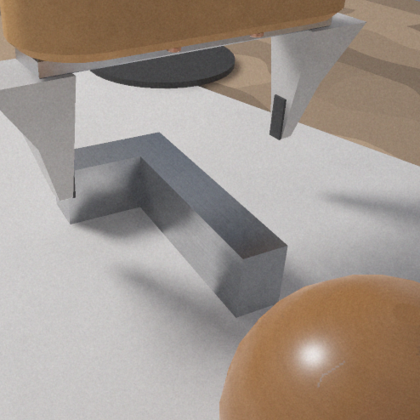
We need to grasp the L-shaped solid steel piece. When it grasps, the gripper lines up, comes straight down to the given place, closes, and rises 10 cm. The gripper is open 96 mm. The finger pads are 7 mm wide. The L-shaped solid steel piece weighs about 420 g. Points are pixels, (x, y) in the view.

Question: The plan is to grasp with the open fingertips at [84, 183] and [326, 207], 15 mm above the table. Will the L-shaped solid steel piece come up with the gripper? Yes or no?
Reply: No
